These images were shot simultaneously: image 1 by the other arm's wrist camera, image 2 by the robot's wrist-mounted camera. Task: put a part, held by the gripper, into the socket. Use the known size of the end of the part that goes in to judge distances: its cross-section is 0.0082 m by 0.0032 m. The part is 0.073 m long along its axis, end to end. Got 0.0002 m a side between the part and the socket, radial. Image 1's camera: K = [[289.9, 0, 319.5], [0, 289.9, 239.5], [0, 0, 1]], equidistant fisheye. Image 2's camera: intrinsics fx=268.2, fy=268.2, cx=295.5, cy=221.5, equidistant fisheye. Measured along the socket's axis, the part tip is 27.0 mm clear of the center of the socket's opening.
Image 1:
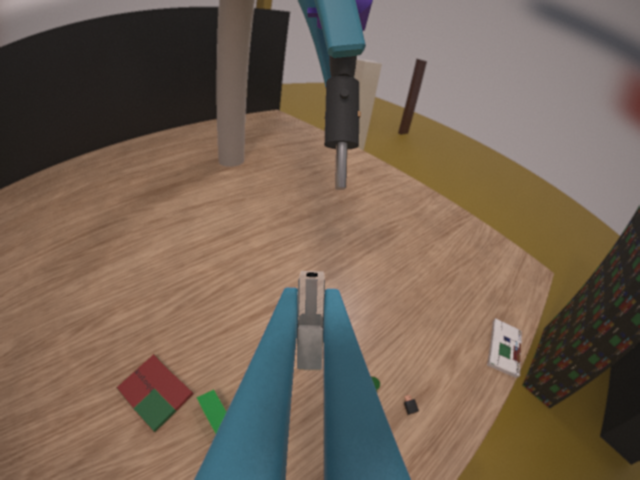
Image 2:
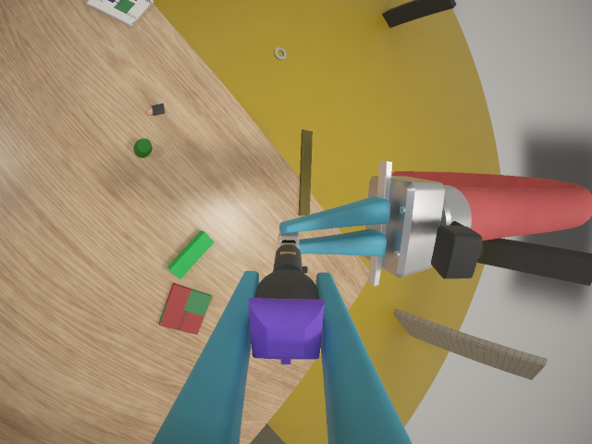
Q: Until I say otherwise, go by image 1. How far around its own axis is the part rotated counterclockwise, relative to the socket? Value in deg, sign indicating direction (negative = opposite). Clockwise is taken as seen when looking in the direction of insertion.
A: 0
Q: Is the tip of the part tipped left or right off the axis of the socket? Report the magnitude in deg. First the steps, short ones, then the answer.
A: Tip at (340, 188)
30 mm back along its center line: (342, 98)
If it were straight, that would be at (342, 98)
The difference has a component of 0.0 px right
At about 3.09 px/mm, that's 0.0 / 3.09 = 0.0 mm
Its rear end leans asin(0.0 / 30) = 0° that way
=> 0°
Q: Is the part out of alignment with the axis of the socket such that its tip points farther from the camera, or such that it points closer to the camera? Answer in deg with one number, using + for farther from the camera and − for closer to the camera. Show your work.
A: Tip at (340, 188)
30 mm back along its center line: (342, 98)
If it were straight, that would be at (342, 98)
The difference has a component of 0.1 px closer to the camera
At about 1.21 px/mm, that's 0.1 / 1.21 = 0.1 mm
Its rear end leans asin(0.1 / 30) = 0° that way
=> 0
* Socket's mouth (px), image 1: (311, 274)
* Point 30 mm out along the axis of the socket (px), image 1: (315, 178)
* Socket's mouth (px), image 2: (288, 242)
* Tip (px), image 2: (288, 245)
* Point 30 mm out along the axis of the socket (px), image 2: (287, 262)
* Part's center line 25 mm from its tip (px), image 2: (287, 266)
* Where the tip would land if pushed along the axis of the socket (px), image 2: (289, 230)
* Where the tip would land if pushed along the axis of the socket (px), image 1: (337, 275)
